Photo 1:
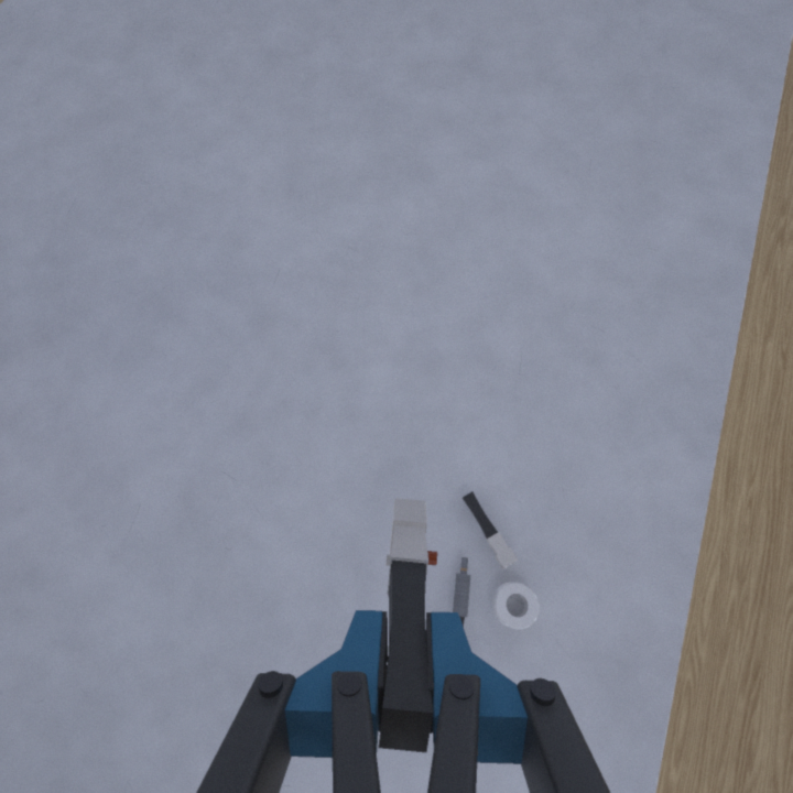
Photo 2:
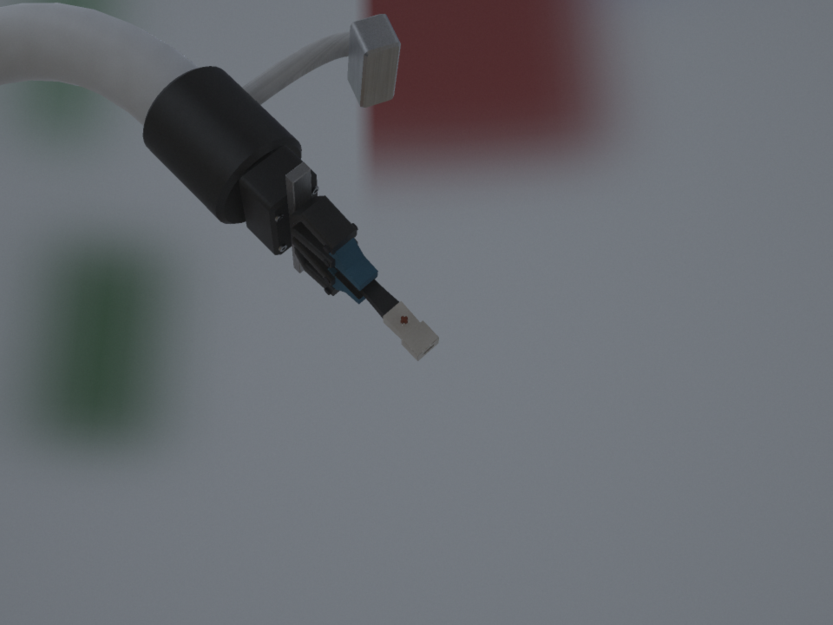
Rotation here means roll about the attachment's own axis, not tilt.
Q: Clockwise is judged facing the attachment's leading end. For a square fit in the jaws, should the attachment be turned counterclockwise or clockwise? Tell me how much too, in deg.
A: Clockwise, 5 deg

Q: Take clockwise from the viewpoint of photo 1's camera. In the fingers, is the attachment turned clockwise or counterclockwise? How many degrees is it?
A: Clockwise, 5 deg

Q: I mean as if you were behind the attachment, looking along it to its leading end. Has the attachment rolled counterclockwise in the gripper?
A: No

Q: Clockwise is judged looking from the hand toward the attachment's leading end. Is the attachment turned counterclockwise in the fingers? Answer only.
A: No
